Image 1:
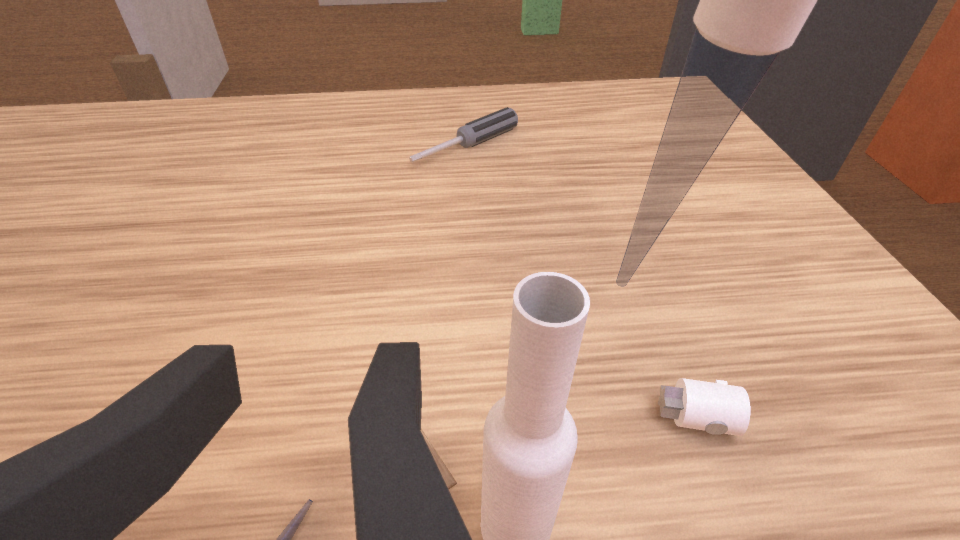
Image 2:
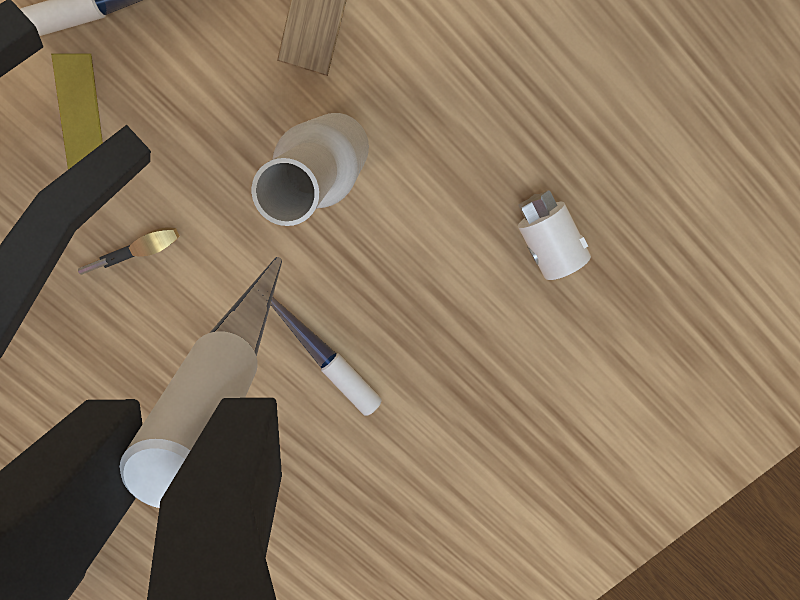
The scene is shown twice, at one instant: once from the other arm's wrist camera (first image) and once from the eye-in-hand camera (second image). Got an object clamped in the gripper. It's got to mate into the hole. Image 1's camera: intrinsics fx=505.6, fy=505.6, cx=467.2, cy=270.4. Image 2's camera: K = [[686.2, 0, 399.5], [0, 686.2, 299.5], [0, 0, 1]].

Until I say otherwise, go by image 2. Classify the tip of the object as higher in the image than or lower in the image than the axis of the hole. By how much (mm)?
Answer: lower, 16 mm

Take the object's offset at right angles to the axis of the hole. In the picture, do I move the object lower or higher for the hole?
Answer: Move it higher in the picture.

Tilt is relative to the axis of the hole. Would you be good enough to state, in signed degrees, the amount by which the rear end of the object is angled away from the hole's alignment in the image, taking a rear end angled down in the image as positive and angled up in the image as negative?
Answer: +7°

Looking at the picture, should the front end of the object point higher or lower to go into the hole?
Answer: lower

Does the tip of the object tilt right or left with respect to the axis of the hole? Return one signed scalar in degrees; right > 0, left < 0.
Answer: 2

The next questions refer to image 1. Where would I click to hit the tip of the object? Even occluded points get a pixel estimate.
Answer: (621, 282)

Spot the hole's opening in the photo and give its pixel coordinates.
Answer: (551, 298)

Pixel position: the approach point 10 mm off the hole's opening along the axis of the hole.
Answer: (555, 269)

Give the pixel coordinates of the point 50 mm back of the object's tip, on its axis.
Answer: (725, 65)

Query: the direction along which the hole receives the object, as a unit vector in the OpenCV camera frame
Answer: [0.01, 0.72, 0.69]

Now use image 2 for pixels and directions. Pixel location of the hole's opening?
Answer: (285, 192)

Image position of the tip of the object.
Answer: (277, 260)

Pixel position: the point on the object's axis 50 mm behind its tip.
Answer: (231, 348)

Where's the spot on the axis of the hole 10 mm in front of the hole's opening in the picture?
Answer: (279, 197)

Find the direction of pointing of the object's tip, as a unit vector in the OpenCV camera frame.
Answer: [0.03, -0.41, 0.91]

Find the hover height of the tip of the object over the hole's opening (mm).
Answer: 16 mm

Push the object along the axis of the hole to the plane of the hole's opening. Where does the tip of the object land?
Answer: (287, 247)

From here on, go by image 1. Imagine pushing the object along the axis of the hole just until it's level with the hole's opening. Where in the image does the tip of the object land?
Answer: (607, 329)
